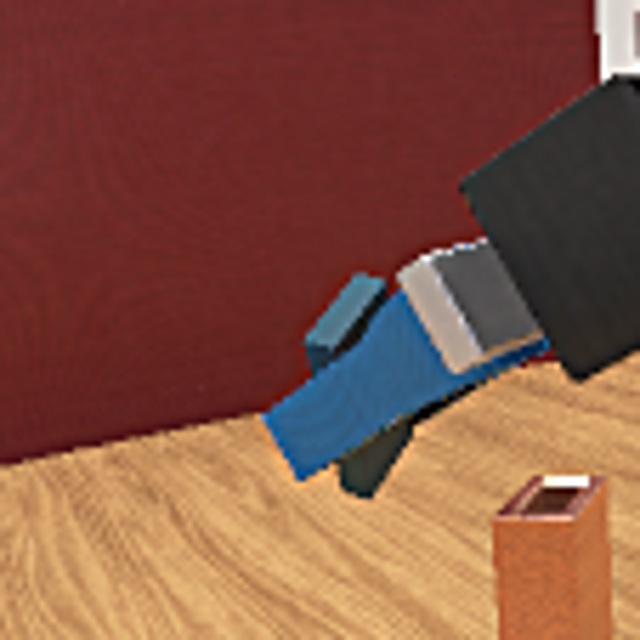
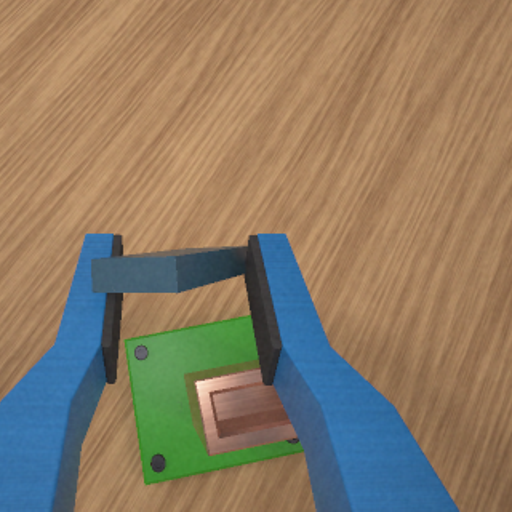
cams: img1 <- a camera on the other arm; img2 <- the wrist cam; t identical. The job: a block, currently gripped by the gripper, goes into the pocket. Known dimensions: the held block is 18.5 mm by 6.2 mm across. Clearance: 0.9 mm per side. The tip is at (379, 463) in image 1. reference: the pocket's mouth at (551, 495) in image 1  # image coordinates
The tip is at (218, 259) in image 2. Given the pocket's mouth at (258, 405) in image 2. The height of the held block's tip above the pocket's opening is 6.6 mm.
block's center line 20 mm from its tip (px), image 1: (363, 392)
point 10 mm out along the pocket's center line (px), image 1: (548, 444)
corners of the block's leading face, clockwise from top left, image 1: (388, 426), (414, 434), (370, 501), (343, 492)
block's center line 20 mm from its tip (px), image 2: (183, 265)
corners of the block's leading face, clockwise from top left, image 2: (185, 248), (252, 245), (255, 271), (187, 272)
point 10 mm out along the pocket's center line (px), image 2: (267, 409)
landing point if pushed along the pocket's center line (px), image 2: (216, 264)
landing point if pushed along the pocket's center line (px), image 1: (382, 495)
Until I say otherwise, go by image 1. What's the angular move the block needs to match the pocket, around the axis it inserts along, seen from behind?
11 degrees counterclockwise
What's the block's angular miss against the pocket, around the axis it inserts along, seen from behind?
11 degrees clockwise
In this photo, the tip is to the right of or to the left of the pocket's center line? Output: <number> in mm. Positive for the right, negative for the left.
-32.8
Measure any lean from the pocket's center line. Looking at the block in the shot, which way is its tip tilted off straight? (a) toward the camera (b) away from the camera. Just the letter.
b
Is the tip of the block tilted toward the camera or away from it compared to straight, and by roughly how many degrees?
Away from the camera, 33°
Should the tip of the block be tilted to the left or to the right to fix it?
The tip should be tilted to the left.
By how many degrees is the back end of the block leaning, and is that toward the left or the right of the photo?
3°, toward the left.
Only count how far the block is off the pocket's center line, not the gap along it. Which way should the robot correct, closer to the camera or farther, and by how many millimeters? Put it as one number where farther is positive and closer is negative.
-9.4 mm
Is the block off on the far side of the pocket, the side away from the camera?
Yes
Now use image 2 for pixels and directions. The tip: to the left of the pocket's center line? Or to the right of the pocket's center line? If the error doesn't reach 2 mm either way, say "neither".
left
